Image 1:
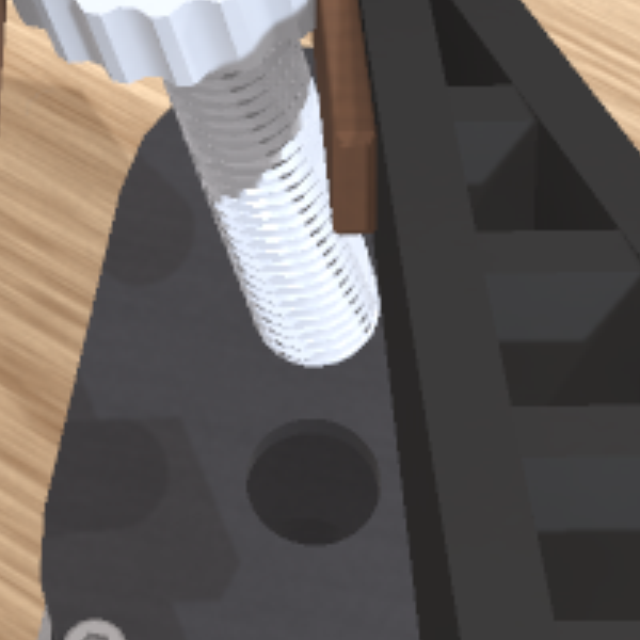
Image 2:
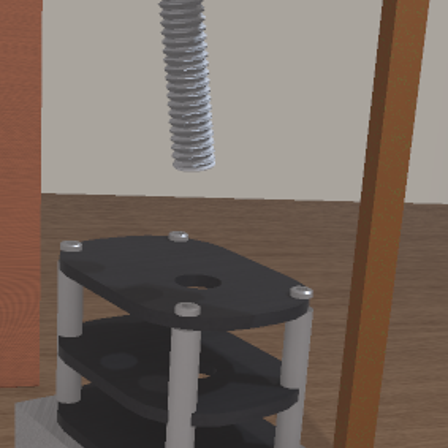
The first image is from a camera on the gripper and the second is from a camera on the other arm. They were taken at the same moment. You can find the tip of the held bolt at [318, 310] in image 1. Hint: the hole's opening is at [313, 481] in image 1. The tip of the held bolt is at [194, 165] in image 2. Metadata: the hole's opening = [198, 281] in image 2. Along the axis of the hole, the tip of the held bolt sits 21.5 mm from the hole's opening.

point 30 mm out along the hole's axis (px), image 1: [328, 287]
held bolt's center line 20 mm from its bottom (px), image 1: [266, 162]
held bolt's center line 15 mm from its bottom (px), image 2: [187, 83]
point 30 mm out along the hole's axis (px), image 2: [207, 121]
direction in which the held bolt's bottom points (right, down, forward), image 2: [0.00, 0.90, 0.44]
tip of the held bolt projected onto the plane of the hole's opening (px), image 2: [187, 278]
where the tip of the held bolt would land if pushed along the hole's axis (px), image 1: [308, 447]

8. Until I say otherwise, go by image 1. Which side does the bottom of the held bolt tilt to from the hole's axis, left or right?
right

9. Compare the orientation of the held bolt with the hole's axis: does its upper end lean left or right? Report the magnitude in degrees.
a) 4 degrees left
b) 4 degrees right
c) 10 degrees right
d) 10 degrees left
d

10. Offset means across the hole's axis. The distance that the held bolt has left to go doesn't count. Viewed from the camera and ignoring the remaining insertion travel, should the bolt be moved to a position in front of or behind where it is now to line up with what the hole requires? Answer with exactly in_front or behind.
in_front

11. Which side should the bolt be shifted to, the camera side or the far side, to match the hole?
The camera side, 2 mm.

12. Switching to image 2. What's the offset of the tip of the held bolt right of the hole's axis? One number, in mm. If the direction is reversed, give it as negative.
-2
